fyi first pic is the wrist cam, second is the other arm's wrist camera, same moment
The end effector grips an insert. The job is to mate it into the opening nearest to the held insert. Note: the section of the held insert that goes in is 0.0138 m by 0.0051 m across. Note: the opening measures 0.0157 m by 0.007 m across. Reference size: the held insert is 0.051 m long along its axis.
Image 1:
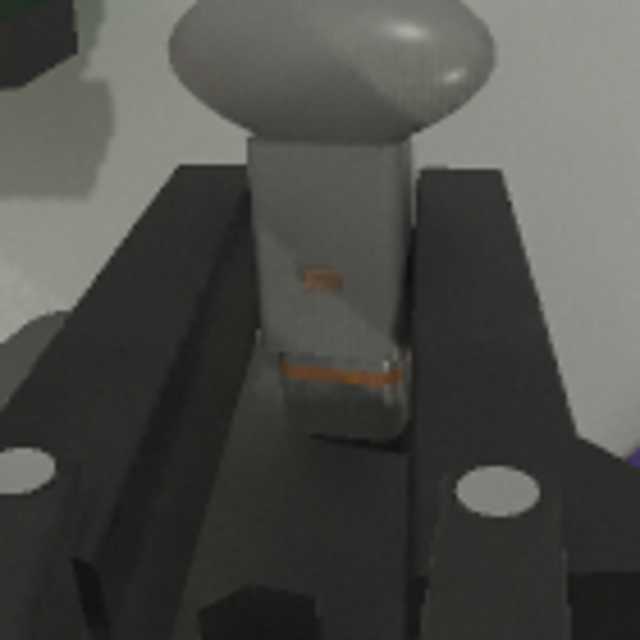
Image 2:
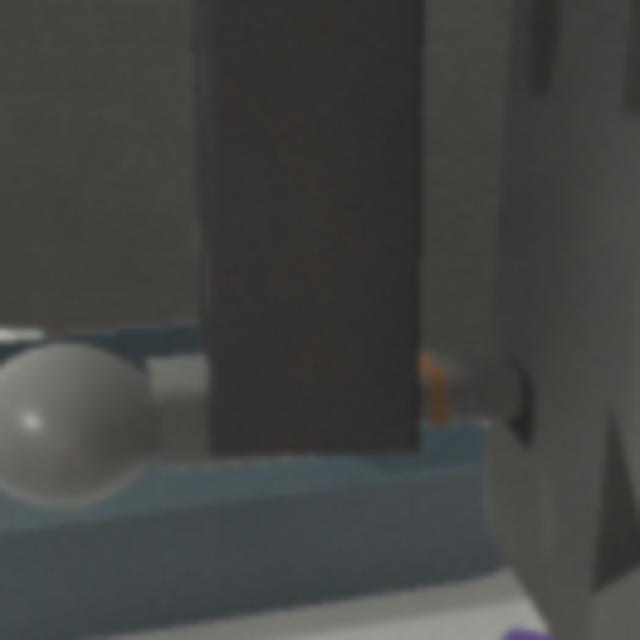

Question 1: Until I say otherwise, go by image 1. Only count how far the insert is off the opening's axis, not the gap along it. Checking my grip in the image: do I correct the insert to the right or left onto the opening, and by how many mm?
Right, 3.1 mm
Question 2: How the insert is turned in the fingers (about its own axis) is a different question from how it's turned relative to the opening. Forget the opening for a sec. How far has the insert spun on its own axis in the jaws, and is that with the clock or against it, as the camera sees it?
13 degrees with the clock
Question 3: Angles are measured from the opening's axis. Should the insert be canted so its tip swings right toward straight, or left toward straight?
Left
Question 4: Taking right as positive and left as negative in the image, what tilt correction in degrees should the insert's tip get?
-2°
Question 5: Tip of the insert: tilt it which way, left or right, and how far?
2° to the left
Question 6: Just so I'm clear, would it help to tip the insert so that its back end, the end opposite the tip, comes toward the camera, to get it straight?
Yes
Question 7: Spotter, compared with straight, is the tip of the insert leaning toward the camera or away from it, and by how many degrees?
Toward the camera, 5°
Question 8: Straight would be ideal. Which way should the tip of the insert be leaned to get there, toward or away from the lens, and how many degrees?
Away from the lens, 5°
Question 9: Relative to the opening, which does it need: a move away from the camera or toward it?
away
